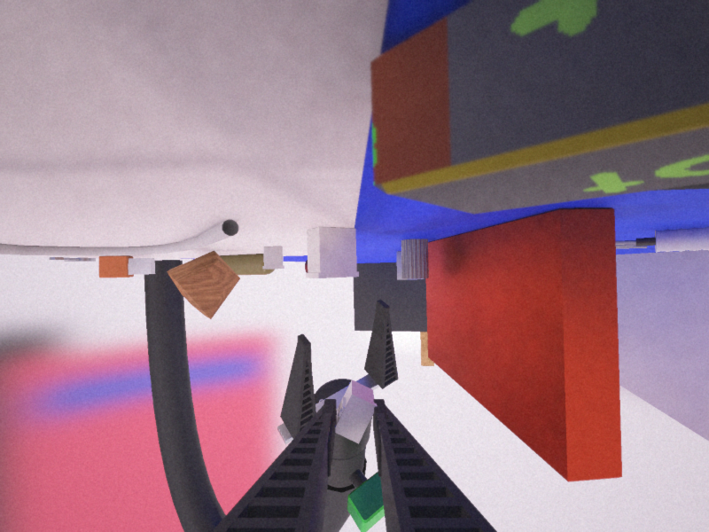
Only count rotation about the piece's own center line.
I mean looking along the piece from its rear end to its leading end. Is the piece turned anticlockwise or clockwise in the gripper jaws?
clockwise
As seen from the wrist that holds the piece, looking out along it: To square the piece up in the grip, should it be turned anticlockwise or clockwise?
anticlockwise
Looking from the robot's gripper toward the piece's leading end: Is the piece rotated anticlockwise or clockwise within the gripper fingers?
clockwise
